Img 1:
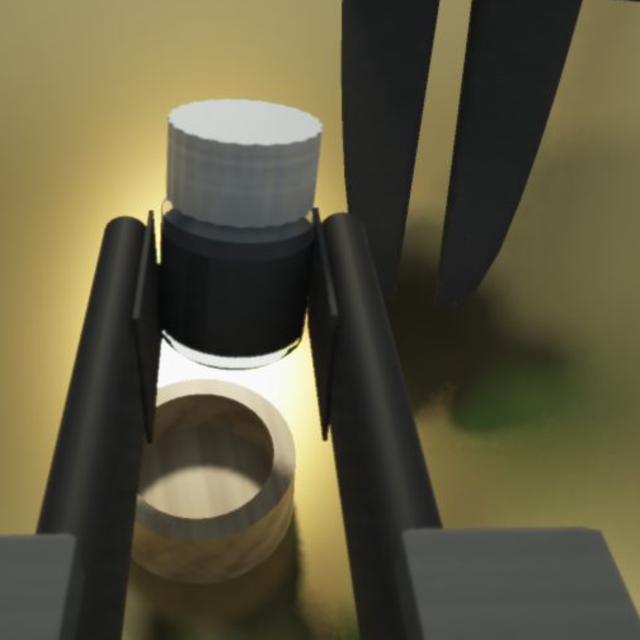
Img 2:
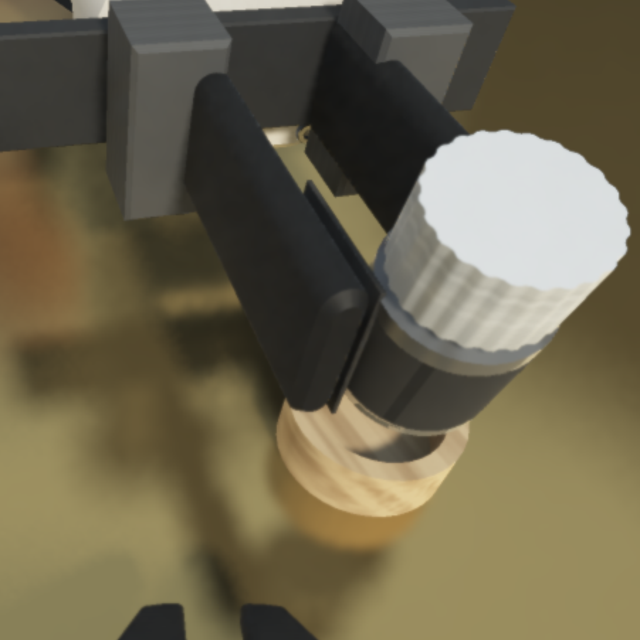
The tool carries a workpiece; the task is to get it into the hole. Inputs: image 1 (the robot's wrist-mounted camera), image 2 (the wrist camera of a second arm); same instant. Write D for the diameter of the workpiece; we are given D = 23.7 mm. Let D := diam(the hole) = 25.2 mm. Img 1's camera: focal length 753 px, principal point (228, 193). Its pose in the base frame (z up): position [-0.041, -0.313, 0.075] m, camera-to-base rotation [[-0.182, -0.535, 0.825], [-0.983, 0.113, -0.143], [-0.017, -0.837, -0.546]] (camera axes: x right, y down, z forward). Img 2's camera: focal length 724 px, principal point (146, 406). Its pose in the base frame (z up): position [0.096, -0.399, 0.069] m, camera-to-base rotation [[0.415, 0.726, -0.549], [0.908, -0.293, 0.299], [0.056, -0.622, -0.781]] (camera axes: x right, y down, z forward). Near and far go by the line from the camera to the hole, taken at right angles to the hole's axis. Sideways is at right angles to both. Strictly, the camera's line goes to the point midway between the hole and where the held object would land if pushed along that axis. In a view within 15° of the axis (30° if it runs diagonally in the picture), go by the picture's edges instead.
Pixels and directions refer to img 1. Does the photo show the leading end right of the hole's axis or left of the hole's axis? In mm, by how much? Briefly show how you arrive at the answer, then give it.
Leading end at (230, 335), hole at (199, 450)
Gap along the axis ≈ 19.2 mm
Pushed straight in, it lands at (231, 414)
Its miss has a component of 33.5 px right
Scale that way ≈ 5.78 px/mm
Offset = 33.5 / 5.78 = 5.8 mm
Answer: 5.8 mm right
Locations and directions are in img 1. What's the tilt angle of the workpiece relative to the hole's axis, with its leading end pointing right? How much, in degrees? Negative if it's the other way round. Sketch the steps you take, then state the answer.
Leading end at (230, 335)
30 mm back along its center line: (242, 162)
If it were straight, that would be at (226, 179)
The difference has a component of 17.7 px right
At about 6.89 px/mm, that's 17.7 / 6.89 = 2.6 mm
Its top leans asin(2.6 / 30) = 5° that way, so its leading end points left
Answer: -5
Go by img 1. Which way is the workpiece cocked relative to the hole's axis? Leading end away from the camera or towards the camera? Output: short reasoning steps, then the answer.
If it were straight, the workpiece would be seen about 46° from end-on
It's seen about 57° from end-on
Its top leans 57 - 46 = 11° away from the camera, so its leading end points towards the camera
Answer: Towards
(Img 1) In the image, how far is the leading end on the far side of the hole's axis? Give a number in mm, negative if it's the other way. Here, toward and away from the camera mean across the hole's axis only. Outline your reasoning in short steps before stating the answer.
Img 1: leading end at (230, 335), hole at (199, 450)
Img 2: leading end at (405, 371), hole at (378, 405)
Let g be the gap along the axis, d the offset away from img 1's camera, and s the offset to the right in img 1
s ≈ 5.8 mm
In img 1 it looks 17.4 mm out along the axis: 0.62 g + 0.79 d - 0.03 s = 17.4
In img 2 it looks 6.5 mm out along the axis: 0.69 g - 0.5 d - 0.53 s = 6.5
Solving: g = 19.1 mm, d = 7.2 mm
Answer: 7.2
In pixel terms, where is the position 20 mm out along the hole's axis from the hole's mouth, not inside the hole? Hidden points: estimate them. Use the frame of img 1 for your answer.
(194, 366)
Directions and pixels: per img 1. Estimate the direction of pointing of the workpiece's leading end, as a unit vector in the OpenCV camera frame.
[-0.06, 0.93, 0.37]
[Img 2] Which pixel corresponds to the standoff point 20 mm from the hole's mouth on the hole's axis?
(416, 327)
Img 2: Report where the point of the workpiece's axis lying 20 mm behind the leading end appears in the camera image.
(460, 294)
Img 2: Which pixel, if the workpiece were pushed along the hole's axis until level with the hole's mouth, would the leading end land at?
(368, 443)
